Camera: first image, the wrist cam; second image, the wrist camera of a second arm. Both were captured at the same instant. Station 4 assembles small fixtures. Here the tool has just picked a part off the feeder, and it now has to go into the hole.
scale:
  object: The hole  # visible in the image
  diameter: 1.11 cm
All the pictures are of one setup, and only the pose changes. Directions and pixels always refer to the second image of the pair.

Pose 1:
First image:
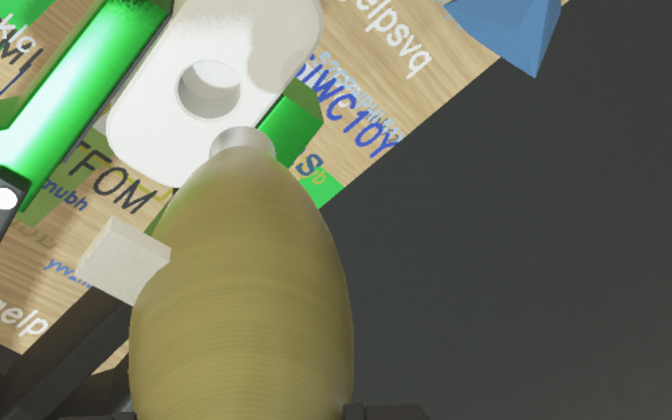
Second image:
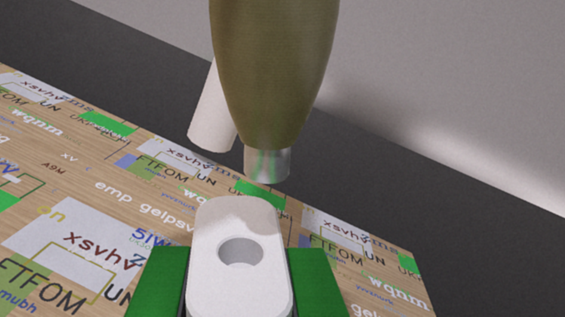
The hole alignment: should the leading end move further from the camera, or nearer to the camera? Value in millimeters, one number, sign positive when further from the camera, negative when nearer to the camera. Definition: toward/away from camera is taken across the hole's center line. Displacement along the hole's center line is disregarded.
-3
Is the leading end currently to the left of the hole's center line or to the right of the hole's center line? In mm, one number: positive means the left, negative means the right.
-5
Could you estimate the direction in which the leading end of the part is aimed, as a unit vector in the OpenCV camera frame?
[-0.01, 0.94, 0.35]

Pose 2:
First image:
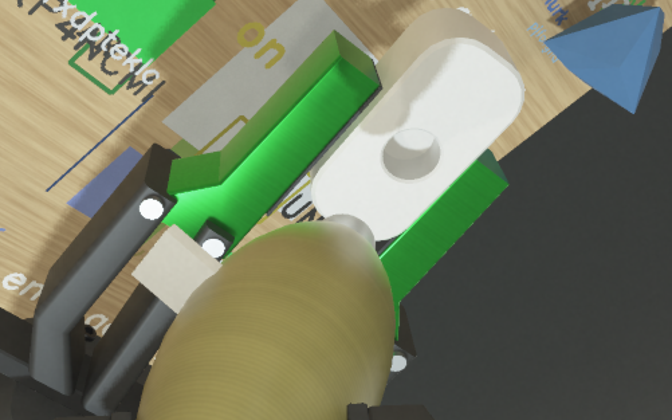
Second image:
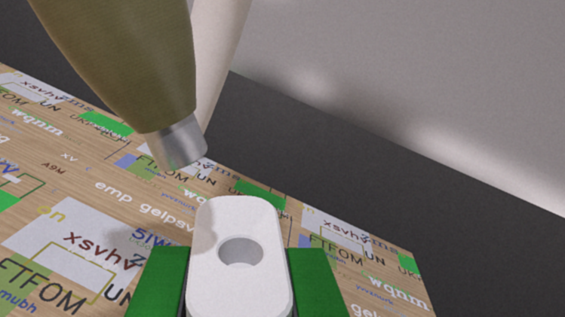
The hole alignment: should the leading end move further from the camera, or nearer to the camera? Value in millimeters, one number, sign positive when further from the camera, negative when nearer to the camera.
8
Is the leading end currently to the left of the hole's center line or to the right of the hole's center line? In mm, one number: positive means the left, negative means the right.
12
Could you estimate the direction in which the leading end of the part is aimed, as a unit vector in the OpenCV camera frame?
[0.34, 0.89, 0.29]

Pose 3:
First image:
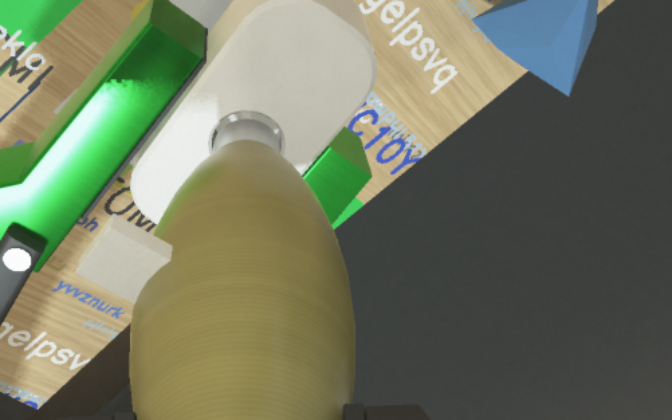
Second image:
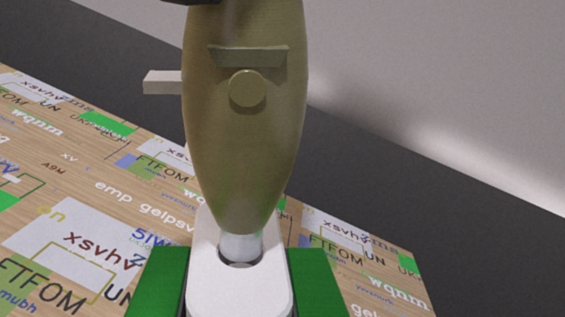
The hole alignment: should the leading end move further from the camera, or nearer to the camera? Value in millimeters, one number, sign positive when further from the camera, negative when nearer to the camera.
0
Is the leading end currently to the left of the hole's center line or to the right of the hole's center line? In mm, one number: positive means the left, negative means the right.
0
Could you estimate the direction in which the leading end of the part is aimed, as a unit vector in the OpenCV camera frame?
[-0.02, 0.93, 0.37]

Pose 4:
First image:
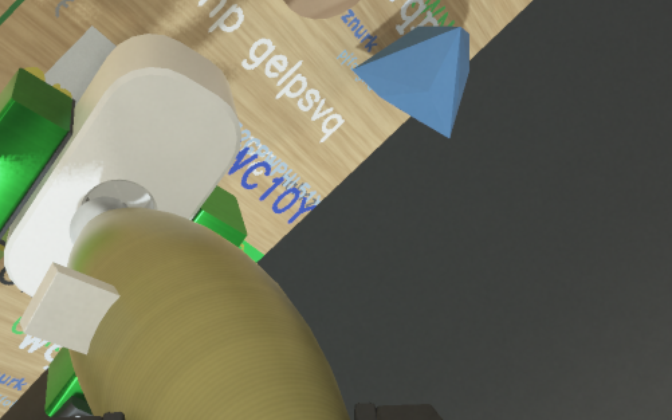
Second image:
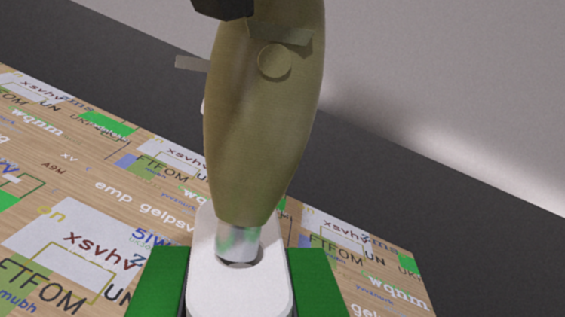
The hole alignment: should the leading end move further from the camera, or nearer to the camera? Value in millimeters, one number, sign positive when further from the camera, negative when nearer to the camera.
3
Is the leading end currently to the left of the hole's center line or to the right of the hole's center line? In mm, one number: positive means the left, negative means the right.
1
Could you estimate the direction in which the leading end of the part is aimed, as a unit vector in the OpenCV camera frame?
[-0.16, 0.98, 0.08]

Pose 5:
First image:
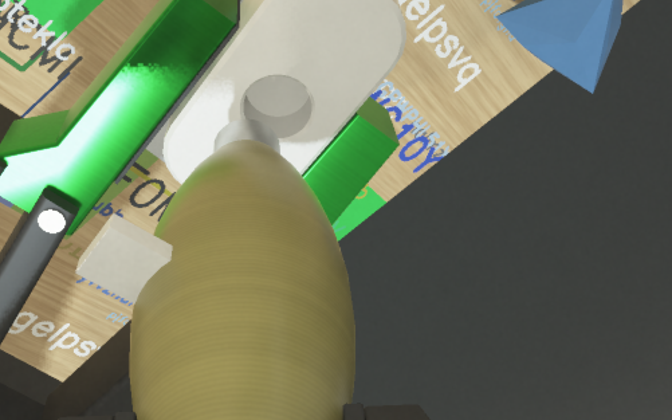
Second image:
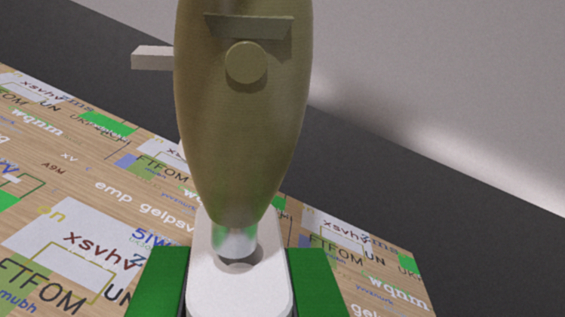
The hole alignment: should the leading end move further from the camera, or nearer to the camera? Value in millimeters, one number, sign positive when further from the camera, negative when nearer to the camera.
6
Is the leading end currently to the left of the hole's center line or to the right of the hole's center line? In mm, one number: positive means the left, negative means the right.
2
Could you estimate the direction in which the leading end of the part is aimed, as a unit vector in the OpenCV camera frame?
[-0.05, 0.93, 0.36]

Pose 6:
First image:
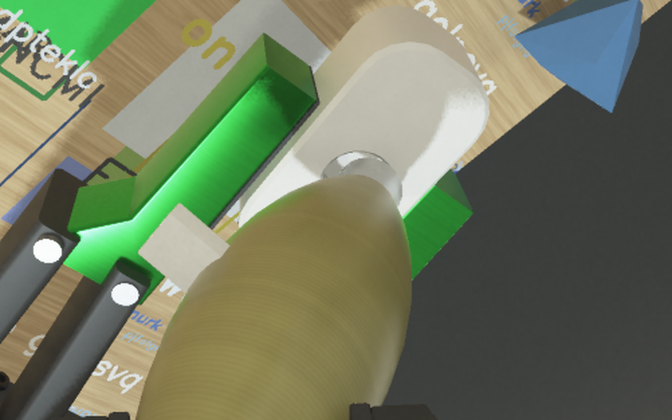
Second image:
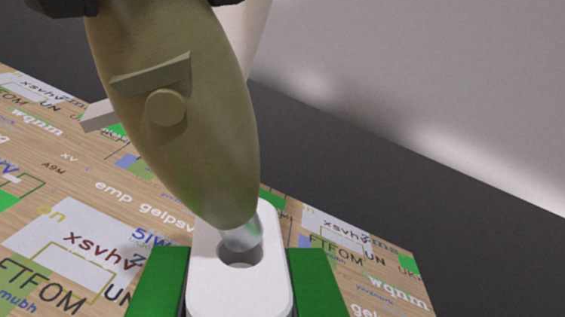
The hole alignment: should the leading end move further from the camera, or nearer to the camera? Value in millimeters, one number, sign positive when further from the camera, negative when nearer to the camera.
-2
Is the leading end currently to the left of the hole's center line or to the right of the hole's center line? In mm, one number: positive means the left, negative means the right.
-1
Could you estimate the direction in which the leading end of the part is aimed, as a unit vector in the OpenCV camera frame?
[0.31, 0.83, 0.47]
